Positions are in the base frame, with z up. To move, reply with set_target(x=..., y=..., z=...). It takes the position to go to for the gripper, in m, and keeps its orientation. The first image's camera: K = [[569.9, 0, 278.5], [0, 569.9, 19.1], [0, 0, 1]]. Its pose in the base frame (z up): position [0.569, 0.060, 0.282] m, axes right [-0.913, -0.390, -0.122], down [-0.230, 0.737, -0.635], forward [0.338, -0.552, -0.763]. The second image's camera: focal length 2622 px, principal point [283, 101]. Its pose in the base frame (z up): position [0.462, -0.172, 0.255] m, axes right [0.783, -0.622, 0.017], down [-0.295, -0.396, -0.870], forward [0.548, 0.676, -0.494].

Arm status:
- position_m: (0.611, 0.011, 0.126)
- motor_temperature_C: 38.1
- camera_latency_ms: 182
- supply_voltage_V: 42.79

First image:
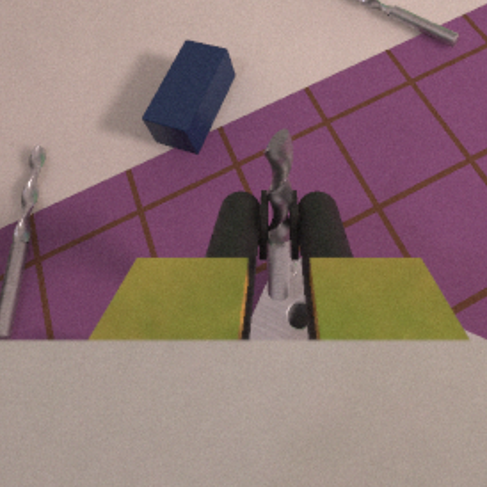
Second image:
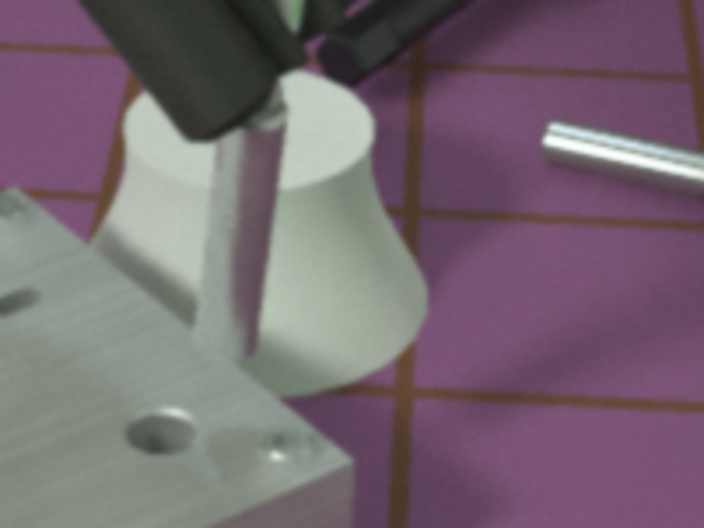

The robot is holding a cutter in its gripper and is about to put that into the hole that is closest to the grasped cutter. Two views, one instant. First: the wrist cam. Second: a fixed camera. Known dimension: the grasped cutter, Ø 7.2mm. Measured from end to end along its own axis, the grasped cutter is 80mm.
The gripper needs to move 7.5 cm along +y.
set_target(x=0.611, y=0.086, z=0.126)

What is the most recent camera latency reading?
182 ms
